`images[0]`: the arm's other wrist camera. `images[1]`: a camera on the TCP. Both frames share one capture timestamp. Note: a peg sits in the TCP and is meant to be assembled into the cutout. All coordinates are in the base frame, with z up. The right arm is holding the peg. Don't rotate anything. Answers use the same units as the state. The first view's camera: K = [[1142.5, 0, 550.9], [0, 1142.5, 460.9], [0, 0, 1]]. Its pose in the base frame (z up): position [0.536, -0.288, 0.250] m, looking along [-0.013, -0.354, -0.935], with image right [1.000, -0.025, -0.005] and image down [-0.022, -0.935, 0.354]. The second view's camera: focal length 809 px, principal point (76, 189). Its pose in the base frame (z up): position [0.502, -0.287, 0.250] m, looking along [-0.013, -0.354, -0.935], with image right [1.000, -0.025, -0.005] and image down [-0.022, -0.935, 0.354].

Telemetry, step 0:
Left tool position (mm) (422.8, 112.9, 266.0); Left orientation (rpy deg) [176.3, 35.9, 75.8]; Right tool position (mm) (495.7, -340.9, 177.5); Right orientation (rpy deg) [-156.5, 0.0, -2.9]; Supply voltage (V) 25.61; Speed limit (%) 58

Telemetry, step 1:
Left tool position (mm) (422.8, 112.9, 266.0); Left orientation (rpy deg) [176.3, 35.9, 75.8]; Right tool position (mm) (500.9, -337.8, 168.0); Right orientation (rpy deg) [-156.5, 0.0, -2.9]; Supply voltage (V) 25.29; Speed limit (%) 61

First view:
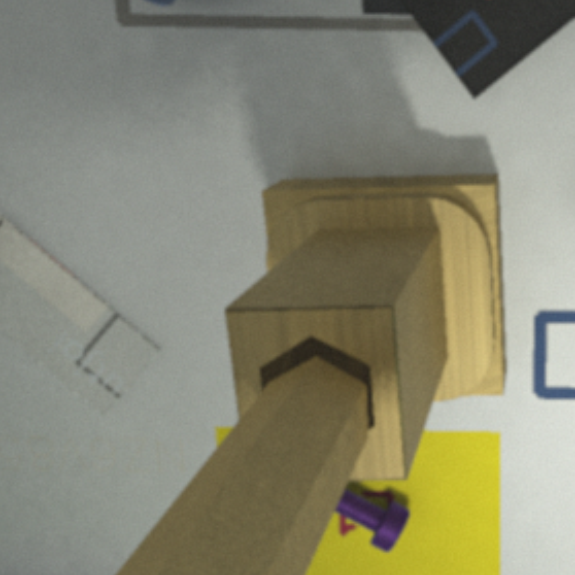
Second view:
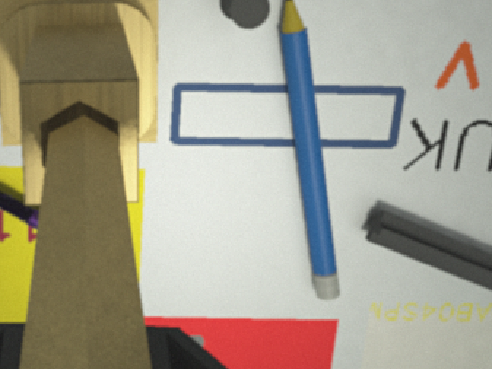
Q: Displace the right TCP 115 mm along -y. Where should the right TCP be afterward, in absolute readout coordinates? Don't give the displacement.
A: (500.9, -452.8, 168.0)
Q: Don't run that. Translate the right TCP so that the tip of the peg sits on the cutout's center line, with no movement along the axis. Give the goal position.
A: (500.4, -336.6, 168.0)
